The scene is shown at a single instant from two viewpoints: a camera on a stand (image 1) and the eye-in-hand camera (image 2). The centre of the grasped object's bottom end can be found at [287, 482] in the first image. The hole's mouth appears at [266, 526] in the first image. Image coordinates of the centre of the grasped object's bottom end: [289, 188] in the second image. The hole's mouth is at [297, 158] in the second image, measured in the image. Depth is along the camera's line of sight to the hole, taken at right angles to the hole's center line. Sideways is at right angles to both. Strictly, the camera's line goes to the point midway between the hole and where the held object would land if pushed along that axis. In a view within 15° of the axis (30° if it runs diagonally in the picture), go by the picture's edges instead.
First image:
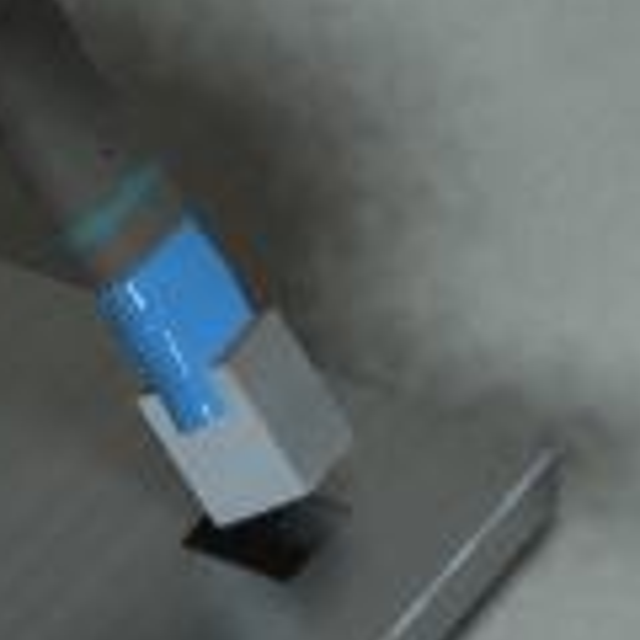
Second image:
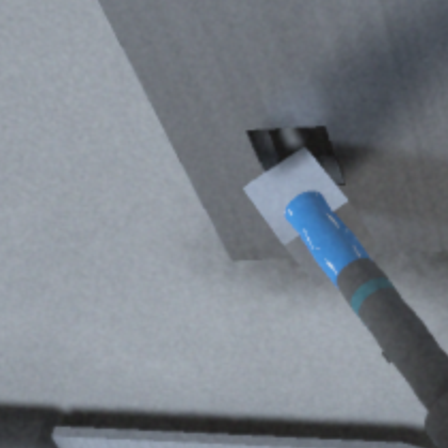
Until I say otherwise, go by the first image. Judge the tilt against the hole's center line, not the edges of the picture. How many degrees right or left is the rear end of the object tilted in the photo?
27° left.

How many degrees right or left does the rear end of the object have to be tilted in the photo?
27° right.

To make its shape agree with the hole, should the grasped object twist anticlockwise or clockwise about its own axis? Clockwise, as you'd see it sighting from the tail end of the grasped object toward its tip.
clockwise

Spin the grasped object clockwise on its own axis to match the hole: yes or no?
yes

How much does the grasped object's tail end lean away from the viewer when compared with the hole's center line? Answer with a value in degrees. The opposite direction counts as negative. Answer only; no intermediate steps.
22

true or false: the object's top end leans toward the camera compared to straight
false
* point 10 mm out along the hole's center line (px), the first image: [258, 412]
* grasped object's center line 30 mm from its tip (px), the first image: [54, 116]
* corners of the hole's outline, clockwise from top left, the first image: [247, 472], [352, 509], [286, 582], [179, 543]
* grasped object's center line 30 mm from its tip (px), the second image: [423, 363]
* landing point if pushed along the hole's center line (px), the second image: [294, 169]
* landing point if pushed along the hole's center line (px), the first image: [289, 516]

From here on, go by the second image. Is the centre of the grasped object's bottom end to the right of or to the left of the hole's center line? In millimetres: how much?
left, 0.1 mm
